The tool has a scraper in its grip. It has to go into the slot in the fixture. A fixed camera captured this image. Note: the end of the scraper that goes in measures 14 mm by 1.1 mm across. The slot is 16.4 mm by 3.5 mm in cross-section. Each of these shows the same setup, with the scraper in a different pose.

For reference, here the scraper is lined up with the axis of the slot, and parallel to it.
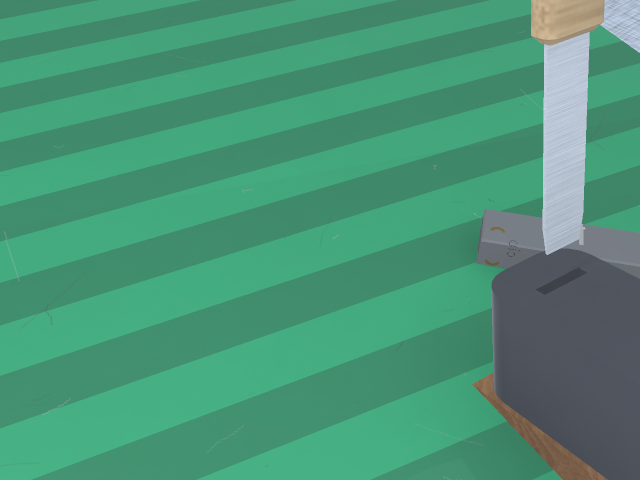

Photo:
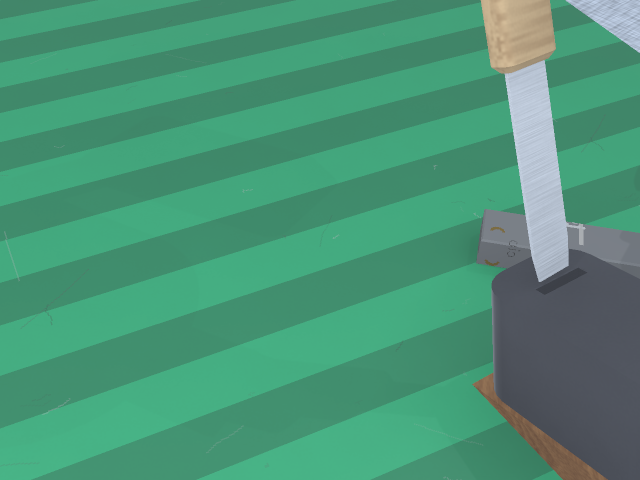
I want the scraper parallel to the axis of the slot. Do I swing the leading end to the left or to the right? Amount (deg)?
Left, 8°
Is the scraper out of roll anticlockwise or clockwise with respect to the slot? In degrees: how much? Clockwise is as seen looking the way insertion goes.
Anticlockwise, 6°
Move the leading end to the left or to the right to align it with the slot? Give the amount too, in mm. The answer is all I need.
Right, 2.2 mm
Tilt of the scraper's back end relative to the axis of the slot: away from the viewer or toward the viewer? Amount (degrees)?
Away, 8°

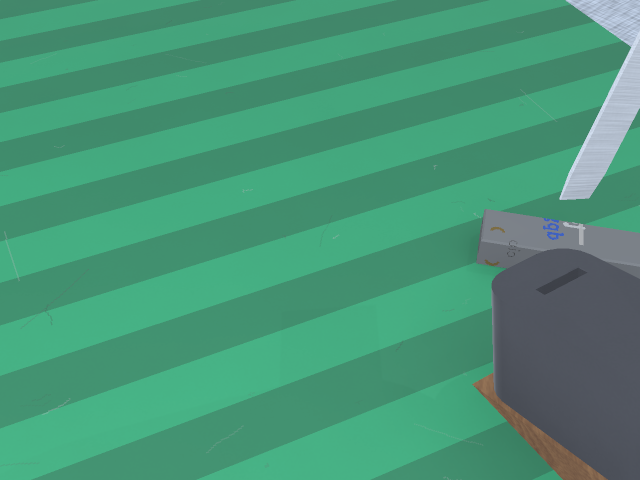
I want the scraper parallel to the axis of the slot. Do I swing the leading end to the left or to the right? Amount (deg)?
Right, 23°
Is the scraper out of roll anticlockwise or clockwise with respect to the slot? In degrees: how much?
Clockwise, 1°
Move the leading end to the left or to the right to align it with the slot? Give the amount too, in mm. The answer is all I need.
Left, 2.7 mm

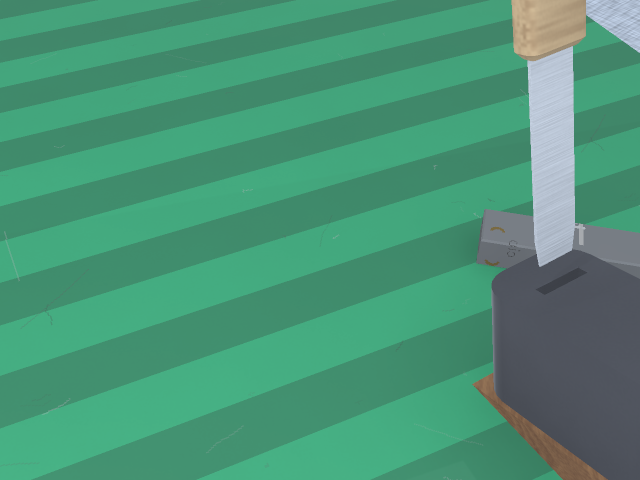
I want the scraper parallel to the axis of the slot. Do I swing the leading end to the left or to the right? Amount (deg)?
Left, 2°
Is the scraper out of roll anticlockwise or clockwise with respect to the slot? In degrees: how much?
0°
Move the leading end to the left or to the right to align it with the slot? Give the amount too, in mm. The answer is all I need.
Right, 1.8 mm
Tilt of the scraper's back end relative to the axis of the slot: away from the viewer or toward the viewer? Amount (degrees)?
0°

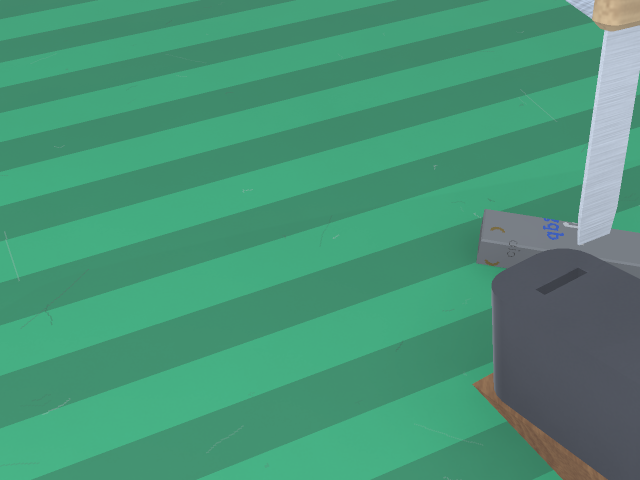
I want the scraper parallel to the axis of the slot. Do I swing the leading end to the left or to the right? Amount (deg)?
Right, 5°
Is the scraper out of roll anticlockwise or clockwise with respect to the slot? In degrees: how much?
0°
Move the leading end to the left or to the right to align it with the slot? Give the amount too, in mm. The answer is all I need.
Left, 8.1 mm
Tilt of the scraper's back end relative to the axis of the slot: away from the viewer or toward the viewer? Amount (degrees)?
Away, 3°
